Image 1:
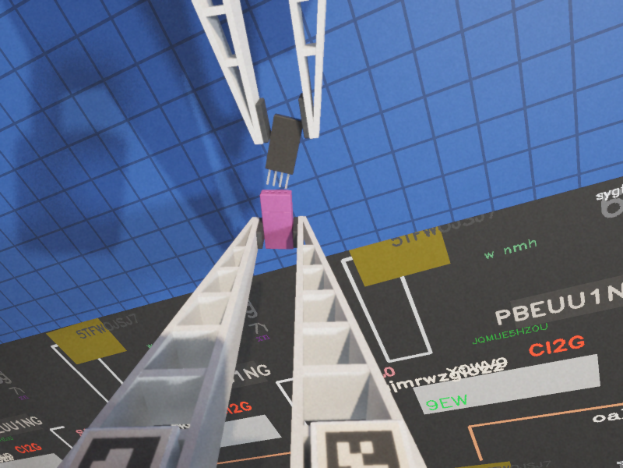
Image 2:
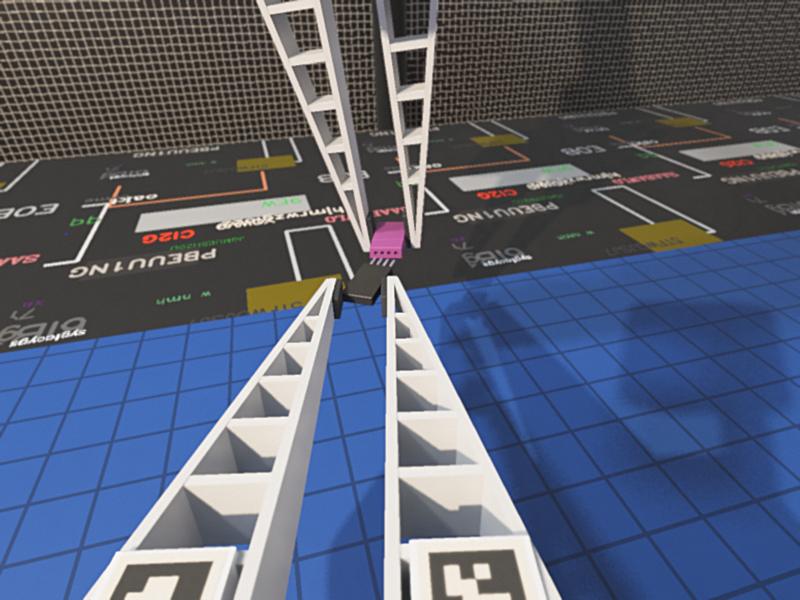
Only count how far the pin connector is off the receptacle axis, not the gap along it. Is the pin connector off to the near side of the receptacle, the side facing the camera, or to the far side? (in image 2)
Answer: far
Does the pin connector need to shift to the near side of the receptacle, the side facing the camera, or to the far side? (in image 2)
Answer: near
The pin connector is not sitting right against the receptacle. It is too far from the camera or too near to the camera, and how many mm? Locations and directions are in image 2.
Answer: Too far from the camera, by 1.8 mm.
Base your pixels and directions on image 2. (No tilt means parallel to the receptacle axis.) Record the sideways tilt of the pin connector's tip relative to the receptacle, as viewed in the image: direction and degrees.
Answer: Right, 11°
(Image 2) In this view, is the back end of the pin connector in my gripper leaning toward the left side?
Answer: Yes
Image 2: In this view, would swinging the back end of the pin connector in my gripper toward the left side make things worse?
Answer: Yes
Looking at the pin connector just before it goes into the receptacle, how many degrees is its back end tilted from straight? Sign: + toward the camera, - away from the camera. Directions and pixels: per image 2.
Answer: -8°
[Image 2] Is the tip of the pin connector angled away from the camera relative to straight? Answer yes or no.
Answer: no
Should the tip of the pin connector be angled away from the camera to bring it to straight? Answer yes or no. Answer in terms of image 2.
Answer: yes
